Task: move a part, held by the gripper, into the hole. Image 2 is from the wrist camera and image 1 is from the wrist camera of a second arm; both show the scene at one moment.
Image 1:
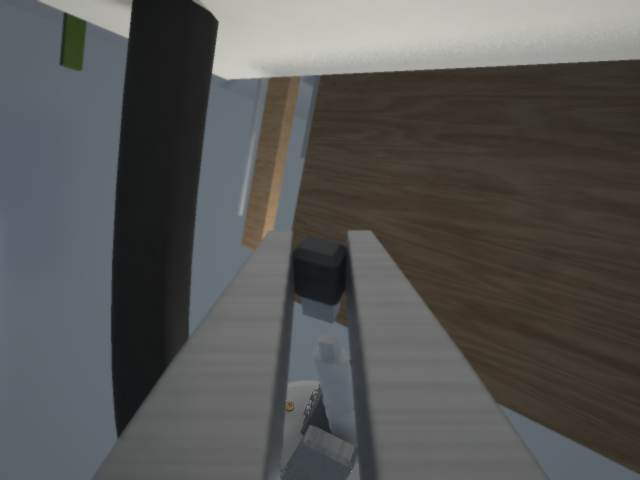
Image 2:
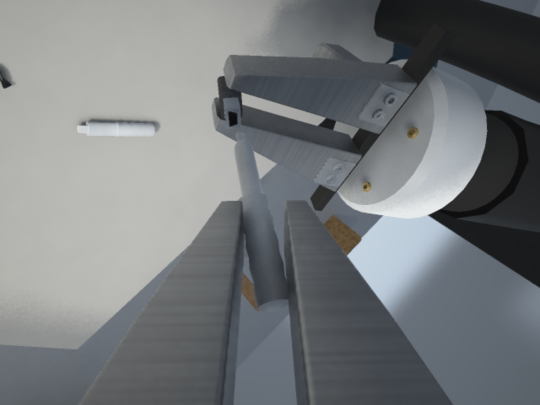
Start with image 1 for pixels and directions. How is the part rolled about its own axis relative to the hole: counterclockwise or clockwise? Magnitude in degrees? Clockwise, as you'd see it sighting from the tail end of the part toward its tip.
0.6° counterclockwise
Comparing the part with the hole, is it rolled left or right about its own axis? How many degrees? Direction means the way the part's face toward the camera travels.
0.6° left
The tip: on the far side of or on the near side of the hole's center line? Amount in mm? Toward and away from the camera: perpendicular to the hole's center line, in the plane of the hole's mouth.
2.8 mm to the near side
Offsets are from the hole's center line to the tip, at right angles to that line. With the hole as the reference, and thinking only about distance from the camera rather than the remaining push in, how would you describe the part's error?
Closer to the camera than the target
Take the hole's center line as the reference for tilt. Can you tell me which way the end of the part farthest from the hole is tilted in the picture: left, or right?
Right
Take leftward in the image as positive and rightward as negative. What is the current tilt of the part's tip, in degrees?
8.6°
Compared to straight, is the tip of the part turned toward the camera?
No
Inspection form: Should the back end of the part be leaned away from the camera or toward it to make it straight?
The back end should be leaned 6.0° away from the camera.
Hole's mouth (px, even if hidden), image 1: (321, 312)
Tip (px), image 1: (326, 339)
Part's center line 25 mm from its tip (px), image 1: (338, 392)
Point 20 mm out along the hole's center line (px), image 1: (321, 354)
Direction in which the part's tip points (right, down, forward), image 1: [-0.16, -0.84, -0.52]
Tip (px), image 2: (240, 137)
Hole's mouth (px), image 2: (233, 118)
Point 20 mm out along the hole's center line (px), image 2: (238, 152)
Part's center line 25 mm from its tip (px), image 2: (252, 193)
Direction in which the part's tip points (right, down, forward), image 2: [-0.19, -0.84, 0.51]
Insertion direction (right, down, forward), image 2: [-0.16, -0.74, 0.65]
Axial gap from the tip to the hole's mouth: 8.5 mm
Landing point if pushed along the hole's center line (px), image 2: (238, 124)
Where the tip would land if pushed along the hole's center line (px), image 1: (326, 320)
